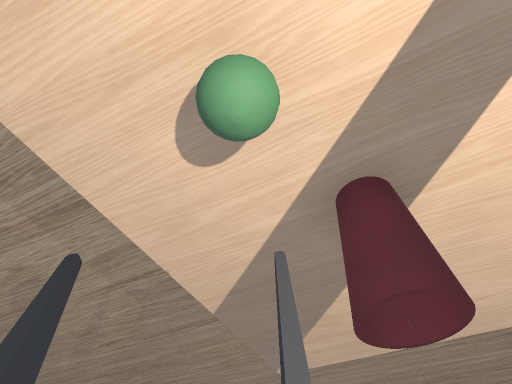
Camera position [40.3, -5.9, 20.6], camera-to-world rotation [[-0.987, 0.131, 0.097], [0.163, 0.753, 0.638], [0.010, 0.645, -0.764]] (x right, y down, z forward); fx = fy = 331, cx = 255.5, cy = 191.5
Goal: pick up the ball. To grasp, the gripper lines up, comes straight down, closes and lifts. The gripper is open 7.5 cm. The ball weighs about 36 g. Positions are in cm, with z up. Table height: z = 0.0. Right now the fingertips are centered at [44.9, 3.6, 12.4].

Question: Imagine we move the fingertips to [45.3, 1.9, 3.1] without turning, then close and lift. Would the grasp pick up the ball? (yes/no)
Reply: no
